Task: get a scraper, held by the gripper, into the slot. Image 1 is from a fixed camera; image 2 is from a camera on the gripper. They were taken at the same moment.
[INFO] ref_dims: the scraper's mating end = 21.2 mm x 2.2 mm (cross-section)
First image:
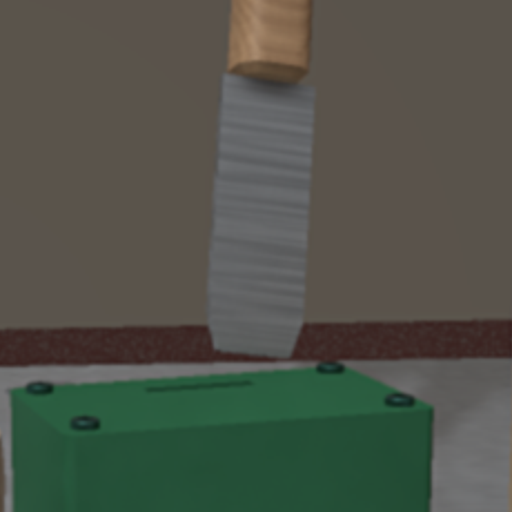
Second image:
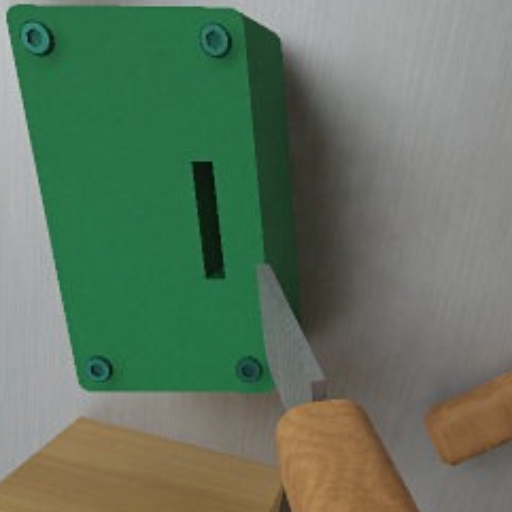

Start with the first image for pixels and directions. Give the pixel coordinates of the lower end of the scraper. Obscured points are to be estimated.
x=252, y=354

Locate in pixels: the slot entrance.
x=199, y=386

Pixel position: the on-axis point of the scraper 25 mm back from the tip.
x=258, y=240

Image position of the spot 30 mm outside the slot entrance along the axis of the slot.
x=199, y=243

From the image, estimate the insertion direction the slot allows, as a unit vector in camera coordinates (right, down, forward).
[0.03, 0.98, 0.20]

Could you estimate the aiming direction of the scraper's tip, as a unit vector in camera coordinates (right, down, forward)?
[-0.08, 0.99, -0.15]

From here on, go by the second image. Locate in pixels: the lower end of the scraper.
x=262, y=302

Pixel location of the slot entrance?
x=208, y=222

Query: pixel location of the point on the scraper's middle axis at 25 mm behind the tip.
x=282, y=349

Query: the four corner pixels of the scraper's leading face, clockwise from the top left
x=256, y=263, x=261, y=263, x=268, y=338, x=263, y=338

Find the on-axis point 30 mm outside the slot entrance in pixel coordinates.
x=165, y=240

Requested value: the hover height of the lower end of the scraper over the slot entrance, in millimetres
3.9

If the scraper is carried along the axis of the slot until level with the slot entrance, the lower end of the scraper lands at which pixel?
x=266, y=298

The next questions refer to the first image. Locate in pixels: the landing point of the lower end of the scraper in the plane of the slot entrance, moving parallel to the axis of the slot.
x=252, y=372

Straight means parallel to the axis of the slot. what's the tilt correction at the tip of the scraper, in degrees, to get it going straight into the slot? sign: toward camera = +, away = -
-21°

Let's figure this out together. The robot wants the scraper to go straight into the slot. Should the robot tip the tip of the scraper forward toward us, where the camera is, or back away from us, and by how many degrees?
Back away from us, 21 degrees.

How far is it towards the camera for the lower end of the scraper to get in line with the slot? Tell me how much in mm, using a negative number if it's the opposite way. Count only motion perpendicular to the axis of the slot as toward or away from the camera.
+15.3

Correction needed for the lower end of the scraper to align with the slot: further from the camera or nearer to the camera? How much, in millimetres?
15.3 mm nearer

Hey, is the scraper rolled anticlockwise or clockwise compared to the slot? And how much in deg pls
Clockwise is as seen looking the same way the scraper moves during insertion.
0°

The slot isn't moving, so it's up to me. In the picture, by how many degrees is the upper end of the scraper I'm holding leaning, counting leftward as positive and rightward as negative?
-3°
